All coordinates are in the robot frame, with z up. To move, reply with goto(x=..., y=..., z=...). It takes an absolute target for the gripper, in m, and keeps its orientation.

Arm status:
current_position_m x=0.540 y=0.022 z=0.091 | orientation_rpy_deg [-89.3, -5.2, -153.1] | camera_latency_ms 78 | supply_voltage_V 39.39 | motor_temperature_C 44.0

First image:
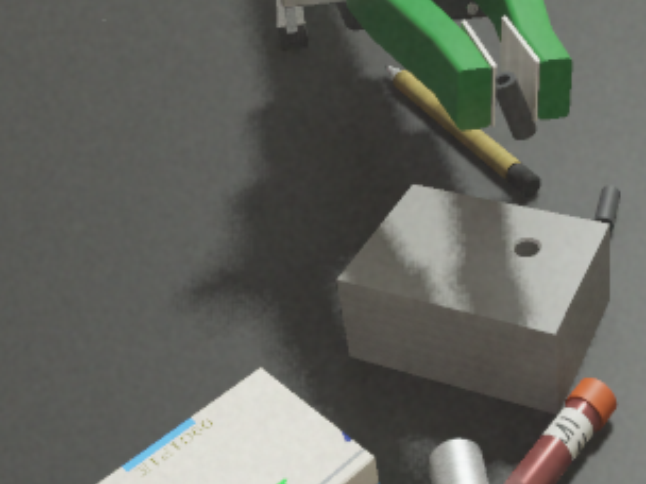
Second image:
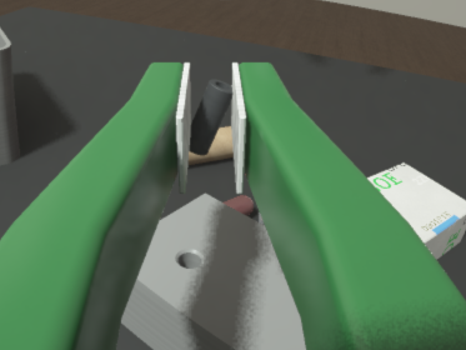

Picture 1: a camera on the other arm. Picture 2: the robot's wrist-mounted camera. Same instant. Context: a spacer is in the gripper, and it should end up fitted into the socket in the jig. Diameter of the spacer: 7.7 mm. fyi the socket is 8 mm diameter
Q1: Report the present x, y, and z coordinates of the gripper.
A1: x=0.540 y=0.022 z=0.091

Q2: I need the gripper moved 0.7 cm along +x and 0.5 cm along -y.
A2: goto(x=0.547, y=0.017, z=0.091)
